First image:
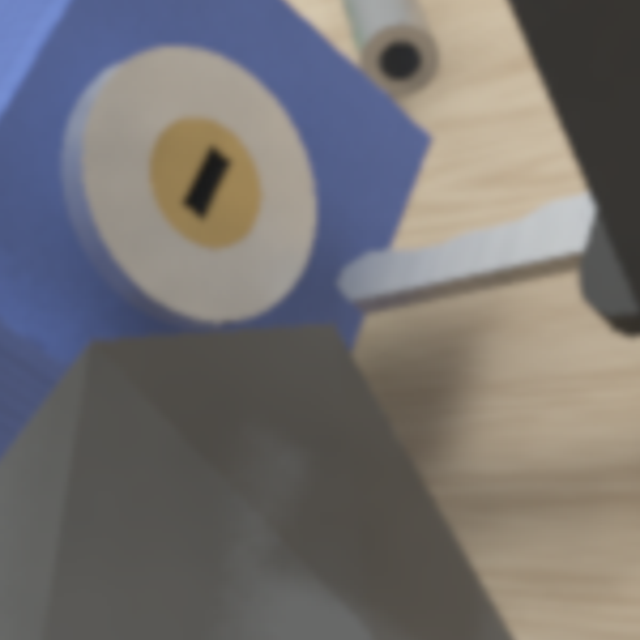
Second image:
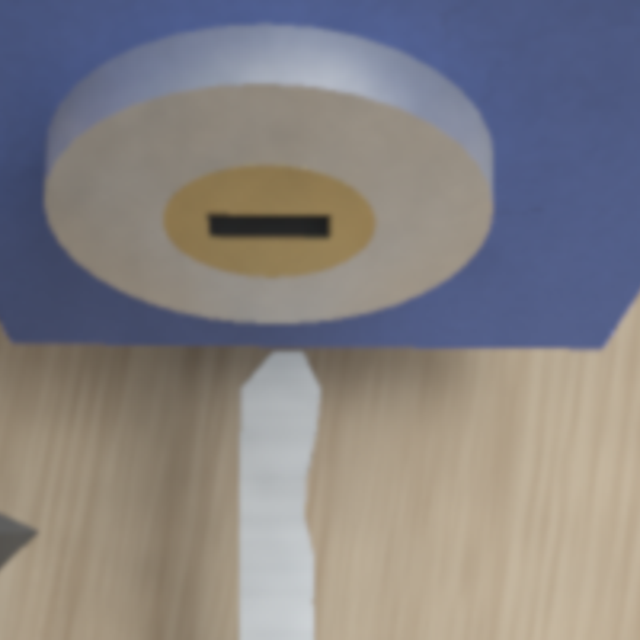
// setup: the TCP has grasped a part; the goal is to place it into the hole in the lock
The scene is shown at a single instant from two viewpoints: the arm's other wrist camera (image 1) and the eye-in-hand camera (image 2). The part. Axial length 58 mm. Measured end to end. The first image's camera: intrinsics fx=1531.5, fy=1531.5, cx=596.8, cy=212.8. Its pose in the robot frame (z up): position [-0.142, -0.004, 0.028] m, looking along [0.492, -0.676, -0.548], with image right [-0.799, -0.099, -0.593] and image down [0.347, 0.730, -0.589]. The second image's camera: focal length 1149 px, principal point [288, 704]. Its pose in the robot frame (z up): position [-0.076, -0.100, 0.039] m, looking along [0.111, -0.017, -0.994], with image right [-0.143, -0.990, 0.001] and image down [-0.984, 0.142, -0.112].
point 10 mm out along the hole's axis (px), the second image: [267, 378]
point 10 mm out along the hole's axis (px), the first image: [273, 156]
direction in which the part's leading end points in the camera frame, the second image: [0.00, -1.00, 0.03]
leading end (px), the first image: [348, 284]
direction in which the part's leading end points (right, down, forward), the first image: [-0.82, 0.19, 0.54]
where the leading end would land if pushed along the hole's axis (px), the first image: [346, 284]
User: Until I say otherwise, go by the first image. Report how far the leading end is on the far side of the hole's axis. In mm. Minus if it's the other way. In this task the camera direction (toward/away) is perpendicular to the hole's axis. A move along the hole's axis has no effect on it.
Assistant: 13
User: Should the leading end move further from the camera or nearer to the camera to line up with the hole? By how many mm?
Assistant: 13 mm nearer
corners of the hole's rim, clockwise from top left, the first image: [210, 143], [232, 161], [203, 222], [180, 203]
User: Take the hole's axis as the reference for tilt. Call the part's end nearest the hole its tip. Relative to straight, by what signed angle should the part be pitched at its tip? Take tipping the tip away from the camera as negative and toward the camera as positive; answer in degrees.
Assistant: -3°
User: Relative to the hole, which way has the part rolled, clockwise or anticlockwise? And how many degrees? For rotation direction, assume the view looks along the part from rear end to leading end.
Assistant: 0 degrees
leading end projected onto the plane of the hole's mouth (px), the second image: [288, 354]
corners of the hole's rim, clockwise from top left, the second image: [206, 212], [331, 213], [330, 238], [209, 237]
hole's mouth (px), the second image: [269, 225]
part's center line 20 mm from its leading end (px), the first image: [497, 250]
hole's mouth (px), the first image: [206, 182]
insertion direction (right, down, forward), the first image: [-0.77, 0.23, 0.59]
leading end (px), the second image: [287, 357]
